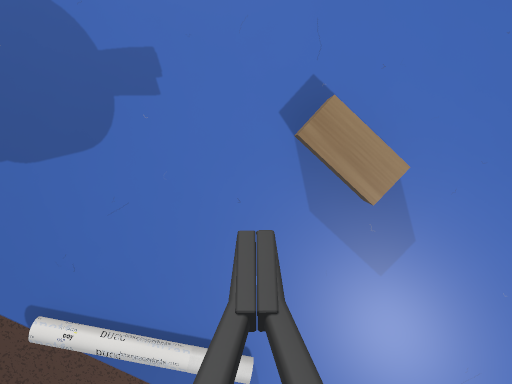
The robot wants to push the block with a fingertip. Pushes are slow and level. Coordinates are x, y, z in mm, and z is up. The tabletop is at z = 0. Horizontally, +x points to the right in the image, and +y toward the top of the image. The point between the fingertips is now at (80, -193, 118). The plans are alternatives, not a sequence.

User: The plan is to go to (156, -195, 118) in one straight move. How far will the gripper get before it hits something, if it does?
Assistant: All the way

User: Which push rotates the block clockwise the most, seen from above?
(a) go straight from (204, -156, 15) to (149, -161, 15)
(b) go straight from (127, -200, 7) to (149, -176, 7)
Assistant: (a)

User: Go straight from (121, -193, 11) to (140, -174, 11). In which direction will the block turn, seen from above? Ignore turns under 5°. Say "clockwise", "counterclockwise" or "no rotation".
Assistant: counterclockwise

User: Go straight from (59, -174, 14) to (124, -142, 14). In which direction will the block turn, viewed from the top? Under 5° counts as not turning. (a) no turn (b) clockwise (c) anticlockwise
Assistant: b

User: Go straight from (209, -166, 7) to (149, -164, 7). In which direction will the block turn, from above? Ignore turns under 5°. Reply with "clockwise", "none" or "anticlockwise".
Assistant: clockwise

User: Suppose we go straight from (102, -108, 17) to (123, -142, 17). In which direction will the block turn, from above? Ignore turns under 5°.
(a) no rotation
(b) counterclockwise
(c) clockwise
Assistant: a
